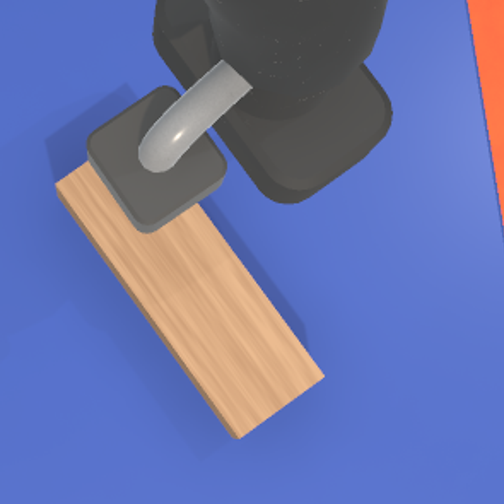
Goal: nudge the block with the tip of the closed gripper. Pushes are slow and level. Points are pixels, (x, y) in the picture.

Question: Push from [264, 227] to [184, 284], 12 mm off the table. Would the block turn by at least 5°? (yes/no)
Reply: no
